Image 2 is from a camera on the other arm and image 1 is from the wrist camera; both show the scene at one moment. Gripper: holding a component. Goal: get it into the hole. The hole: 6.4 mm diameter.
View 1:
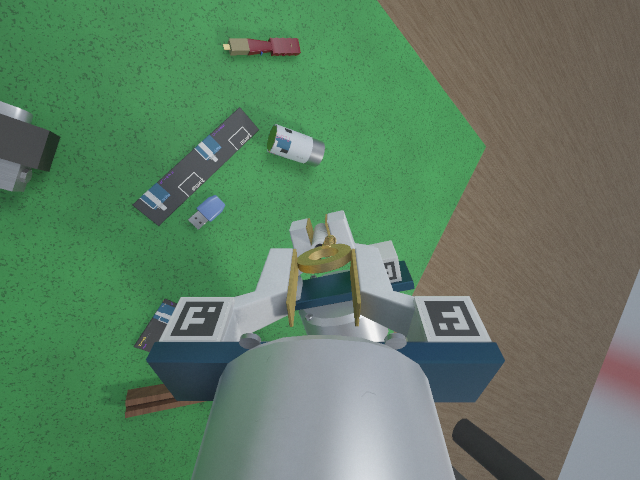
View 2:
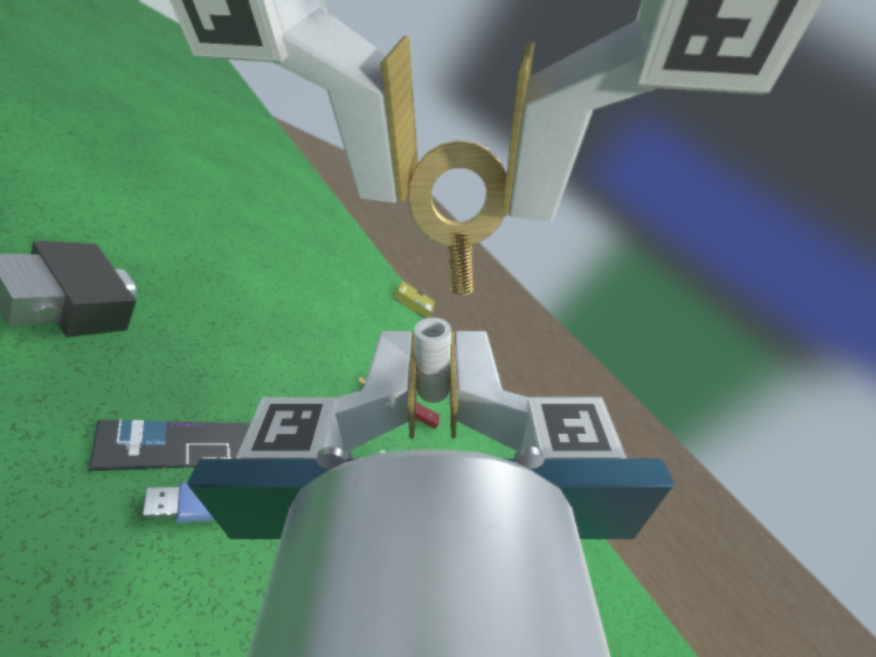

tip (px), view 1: (330, 240)
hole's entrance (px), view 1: (320, 249)
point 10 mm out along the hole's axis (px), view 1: (319, 258)
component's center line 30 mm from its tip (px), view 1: (322, 263)
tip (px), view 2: (461, 290)
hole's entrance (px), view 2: (432, 329)
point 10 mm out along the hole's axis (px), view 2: (432, 297)
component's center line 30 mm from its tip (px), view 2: (457, 166)
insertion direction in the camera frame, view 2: [0.00, 0.77, 0.64]
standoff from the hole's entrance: 7 mm
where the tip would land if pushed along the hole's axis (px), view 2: (460, 312)
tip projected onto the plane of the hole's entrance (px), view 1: (330, 234)
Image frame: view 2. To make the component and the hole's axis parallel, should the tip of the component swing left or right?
left
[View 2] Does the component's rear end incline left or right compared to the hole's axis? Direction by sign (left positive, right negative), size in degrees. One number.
4
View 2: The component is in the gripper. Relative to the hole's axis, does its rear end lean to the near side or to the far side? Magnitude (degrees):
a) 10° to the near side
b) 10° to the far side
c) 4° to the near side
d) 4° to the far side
b
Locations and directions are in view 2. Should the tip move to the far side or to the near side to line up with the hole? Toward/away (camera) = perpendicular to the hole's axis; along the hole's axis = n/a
near side
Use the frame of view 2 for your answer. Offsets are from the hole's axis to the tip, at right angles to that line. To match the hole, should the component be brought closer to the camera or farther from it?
Closer
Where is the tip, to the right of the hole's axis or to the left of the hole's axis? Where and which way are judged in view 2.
right
